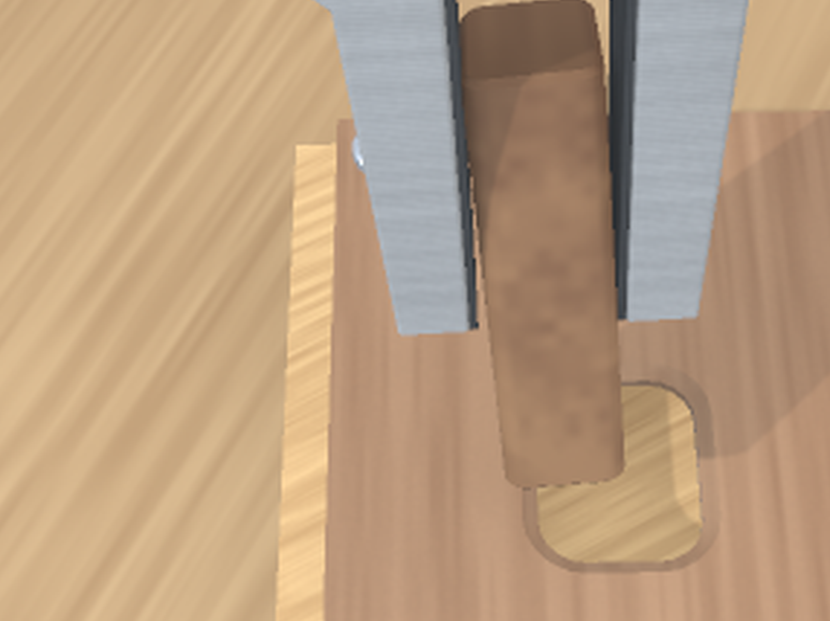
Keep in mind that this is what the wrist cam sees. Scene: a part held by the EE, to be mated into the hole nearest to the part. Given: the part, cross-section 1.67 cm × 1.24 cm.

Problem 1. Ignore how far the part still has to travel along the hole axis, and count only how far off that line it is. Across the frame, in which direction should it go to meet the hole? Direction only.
right
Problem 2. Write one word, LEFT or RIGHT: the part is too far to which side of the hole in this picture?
LEFT
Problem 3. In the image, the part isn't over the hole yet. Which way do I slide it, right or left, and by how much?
Right, 6.4 mm
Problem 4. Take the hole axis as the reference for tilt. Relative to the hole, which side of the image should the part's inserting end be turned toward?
Left
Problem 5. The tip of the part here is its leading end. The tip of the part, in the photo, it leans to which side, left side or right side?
right
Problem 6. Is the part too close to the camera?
Yes.
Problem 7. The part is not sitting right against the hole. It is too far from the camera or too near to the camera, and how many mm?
Too near to the camera, by 1.5 mm.
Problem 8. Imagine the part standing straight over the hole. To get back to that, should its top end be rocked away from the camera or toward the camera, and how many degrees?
Toward the camera, 23.8 degrees.
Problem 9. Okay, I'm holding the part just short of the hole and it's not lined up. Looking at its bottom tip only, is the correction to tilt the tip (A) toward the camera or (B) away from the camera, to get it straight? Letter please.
B
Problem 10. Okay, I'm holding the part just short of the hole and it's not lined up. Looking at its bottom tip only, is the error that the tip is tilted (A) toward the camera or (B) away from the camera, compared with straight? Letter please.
A
